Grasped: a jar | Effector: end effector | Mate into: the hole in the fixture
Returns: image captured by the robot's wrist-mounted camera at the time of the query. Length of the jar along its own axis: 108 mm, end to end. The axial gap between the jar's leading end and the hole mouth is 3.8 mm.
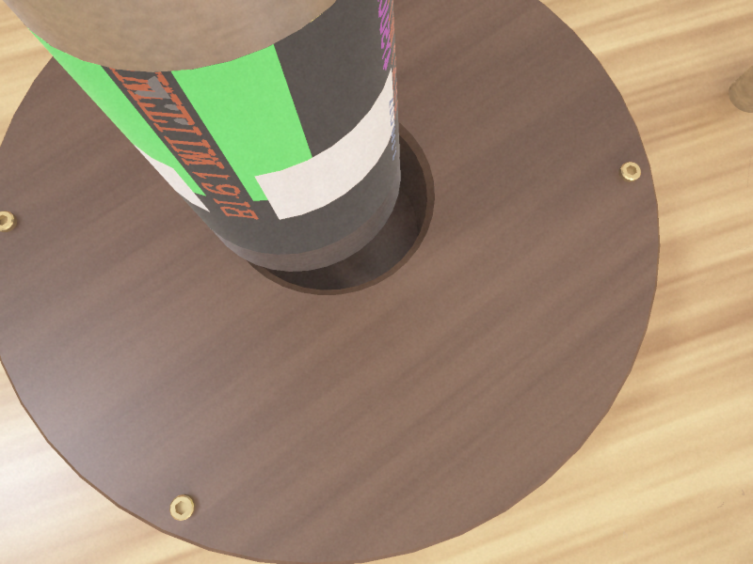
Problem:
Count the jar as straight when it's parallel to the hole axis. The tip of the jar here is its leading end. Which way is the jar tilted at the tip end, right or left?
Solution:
Right
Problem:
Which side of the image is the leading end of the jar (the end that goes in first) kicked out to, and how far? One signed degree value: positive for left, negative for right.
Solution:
-4°
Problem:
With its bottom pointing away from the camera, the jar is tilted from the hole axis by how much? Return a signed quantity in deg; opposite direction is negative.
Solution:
-4
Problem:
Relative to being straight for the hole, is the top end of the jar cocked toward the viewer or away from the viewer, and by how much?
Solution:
Away from the viewer, 4°
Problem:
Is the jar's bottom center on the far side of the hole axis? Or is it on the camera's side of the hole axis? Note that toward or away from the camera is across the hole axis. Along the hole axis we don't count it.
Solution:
Far side
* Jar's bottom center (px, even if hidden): (301, 180)
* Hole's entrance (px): (328, 192)
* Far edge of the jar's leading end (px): (285, 105)
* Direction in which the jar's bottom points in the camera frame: [0.06, 0.29, 0.95]
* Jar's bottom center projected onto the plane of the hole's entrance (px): (303, 186)
